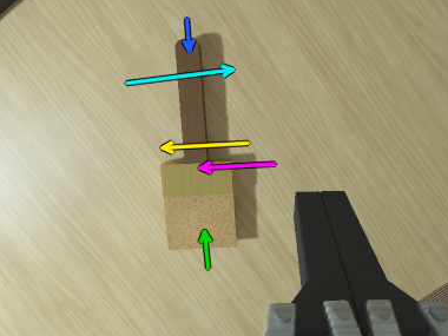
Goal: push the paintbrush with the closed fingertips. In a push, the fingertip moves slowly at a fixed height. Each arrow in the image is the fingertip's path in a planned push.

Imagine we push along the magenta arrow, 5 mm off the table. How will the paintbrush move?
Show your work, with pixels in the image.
The push goes from (274, 163) to (200, 167).
In the image, it goes mostly left.
The center of mass is at (197, 169).
The push's line passes through the center of mass.
Pushing left, through the center of mass, slides it with almost no turn.
Answer: It slides along with almost no turn.
